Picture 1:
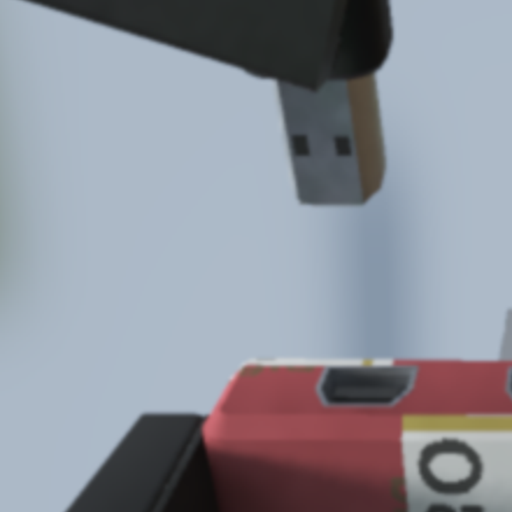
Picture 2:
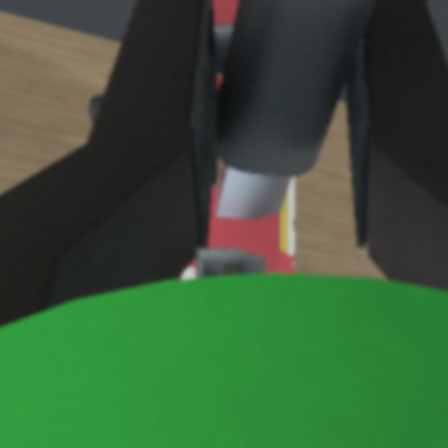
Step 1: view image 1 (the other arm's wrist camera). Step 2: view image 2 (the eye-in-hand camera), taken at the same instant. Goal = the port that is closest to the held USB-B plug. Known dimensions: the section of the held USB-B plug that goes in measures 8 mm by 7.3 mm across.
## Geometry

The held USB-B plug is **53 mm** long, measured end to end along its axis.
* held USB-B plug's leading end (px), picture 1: (337, 186)
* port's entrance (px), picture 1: (365, 385)
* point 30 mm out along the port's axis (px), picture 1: (331, 78)
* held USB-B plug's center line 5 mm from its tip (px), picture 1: (329, 133)
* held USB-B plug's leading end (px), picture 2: (248, 190)
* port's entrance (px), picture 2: (230, 281)
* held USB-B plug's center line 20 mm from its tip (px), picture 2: (279, 84)
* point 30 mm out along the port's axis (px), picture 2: (217, 148)
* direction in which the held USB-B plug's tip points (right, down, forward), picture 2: [-0.18, 0.60, 0.78]
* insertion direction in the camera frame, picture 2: [0.01, 0.61, 0.79]
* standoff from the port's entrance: 21.4 mm
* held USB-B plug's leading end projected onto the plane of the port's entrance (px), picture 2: (254, 280)
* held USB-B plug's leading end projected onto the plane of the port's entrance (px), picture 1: (362, 399)
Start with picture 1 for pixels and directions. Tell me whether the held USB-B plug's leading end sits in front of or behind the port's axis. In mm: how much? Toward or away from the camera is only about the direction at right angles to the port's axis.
3.1 mm in front
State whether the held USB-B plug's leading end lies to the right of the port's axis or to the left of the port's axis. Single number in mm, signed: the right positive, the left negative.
-0.5
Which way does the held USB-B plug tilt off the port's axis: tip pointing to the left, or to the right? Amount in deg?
2° right
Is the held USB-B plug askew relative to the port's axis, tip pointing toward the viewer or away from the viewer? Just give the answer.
away
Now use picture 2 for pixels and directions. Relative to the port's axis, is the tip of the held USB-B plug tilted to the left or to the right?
left
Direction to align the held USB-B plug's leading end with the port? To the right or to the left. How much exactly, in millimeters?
3.1 mm left
